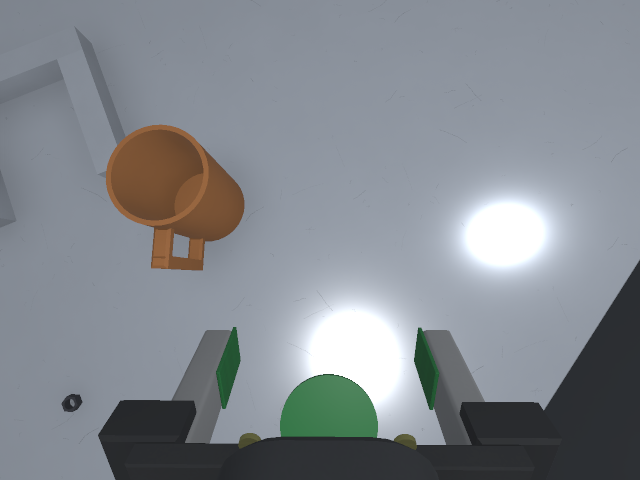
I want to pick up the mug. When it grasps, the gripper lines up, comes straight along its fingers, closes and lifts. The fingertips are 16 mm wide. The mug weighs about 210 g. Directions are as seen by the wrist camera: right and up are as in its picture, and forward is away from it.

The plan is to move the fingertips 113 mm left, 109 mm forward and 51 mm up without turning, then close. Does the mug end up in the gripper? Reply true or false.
true

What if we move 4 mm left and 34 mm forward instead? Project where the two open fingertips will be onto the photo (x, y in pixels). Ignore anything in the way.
(246, 322) and (387, 323)

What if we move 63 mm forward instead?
(264, 310) and (385, 310)

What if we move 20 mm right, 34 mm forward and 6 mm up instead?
(296, 309) and (437, 309)
